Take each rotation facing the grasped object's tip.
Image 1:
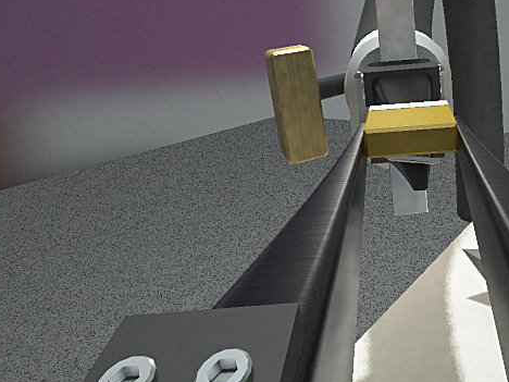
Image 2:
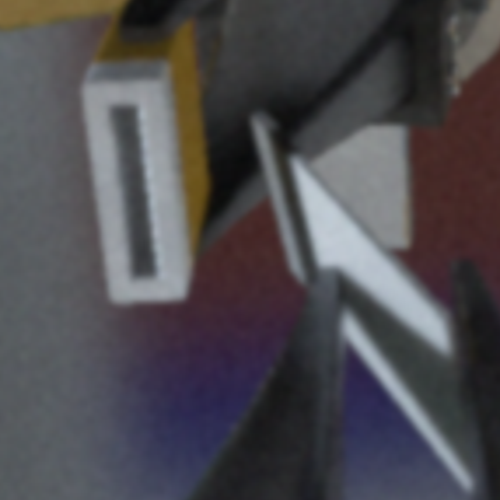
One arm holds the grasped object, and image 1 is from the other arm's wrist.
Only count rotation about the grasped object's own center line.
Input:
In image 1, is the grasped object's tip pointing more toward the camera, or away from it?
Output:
toward

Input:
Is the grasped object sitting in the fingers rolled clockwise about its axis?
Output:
yes
